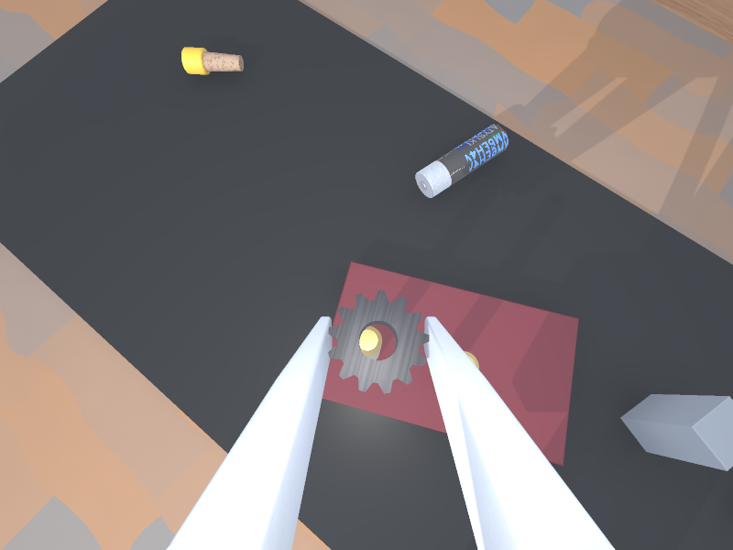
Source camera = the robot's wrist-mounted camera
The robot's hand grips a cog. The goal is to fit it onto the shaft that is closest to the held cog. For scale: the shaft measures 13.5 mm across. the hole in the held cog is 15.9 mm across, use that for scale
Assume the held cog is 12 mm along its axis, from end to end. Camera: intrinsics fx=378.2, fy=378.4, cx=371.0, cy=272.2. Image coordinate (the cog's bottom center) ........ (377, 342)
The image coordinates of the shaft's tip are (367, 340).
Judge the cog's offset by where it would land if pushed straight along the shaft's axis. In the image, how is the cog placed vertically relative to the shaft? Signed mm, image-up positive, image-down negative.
-2 mm
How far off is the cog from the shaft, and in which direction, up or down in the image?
2 mm down
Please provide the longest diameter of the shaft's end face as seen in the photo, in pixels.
21
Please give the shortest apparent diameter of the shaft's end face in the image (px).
21
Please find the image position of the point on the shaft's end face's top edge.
(367, 329)
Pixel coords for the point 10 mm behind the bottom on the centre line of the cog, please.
(378, 340)
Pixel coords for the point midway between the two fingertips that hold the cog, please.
(378, 333)
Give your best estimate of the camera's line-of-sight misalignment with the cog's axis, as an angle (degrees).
3.9
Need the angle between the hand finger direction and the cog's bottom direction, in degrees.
29.4
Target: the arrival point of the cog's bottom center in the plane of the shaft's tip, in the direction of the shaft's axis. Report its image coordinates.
(377, 344)
